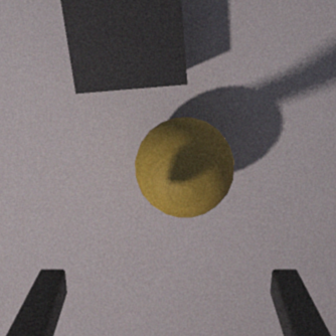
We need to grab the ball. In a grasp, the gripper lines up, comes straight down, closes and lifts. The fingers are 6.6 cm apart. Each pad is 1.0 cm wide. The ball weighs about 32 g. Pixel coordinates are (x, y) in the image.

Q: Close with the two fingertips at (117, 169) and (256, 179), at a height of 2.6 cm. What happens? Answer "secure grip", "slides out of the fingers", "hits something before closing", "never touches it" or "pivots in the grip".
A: secure grip
